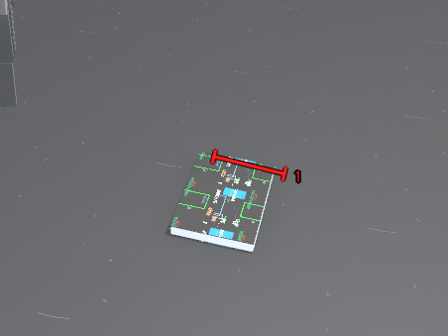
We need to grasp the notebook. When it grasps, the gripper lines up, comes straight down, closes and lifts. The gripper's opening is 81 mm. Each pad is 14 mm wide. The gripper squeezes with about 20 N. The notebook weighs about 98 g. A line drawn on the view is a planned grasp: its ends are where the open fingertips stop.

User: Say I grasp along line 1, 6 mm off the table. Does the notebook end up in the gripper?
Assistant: No
